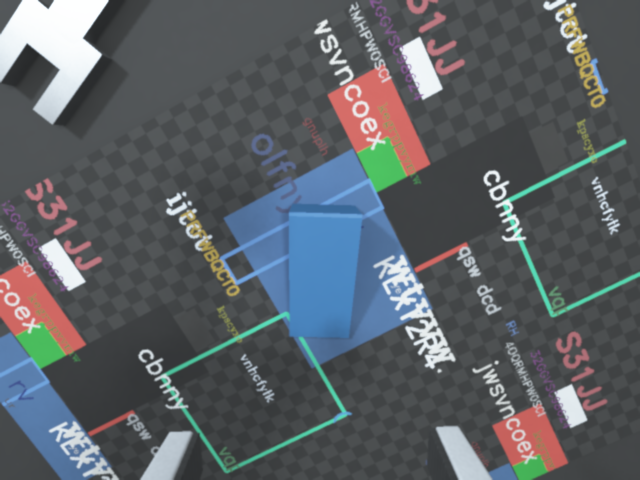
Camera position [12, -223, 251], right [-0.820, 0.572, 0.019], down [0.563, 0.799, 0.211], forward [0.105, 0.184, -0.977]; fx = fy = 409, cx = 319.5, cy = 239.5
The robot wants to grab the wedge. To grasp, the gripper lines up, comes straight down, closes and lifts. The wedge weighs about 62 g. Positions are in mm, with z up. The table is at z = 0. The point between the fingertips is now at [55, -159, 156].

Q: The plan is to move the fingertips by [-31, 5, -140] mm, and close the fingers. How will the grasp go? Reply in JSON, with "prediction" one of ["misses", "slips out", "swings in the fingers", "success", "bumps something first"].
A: {"prediction": "bumps something first"}

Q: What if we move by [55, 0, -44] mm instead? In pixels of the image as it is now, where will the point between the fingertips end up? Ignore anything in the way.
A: [198, 439]

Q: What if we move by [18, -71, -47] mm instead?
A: [156, 236]
